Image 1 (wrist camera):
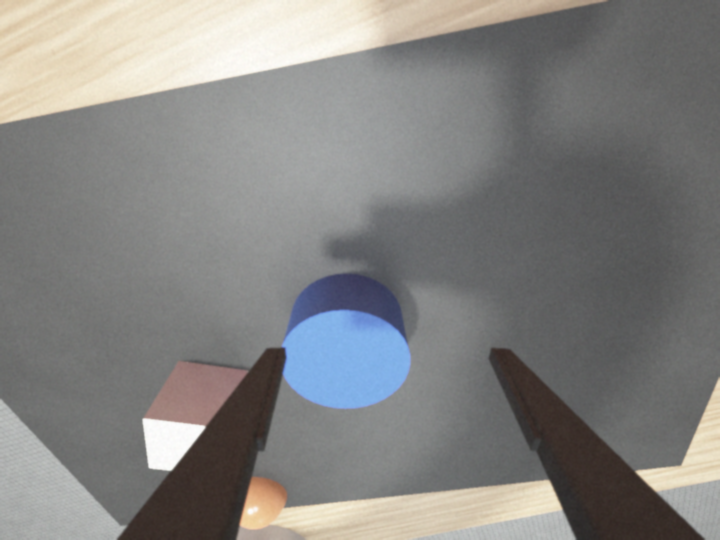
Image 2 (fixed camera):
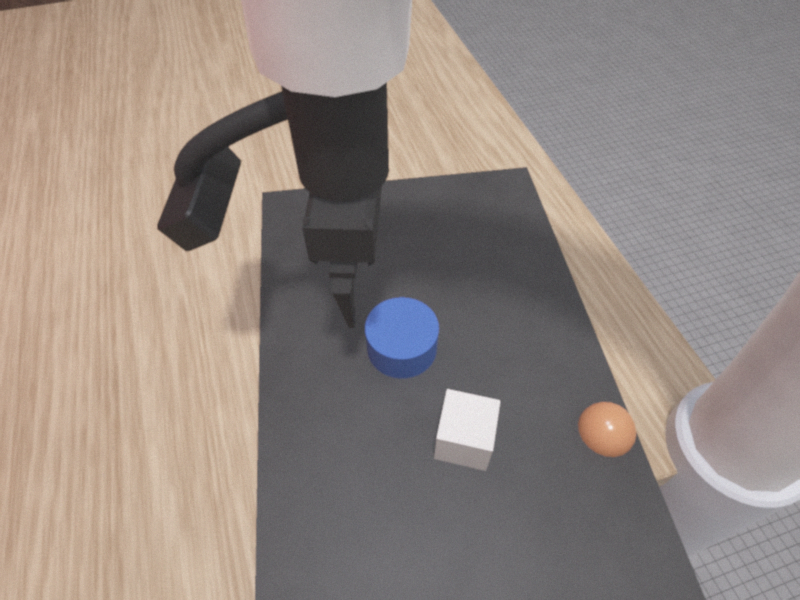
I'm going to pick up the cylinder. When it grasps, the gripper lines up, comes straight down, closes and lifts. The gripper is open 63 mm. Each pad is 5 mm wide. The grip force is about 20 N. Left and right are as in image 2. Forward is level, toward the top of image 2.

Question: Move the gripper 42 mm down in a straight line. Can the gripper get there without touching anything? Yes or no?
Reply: Yes
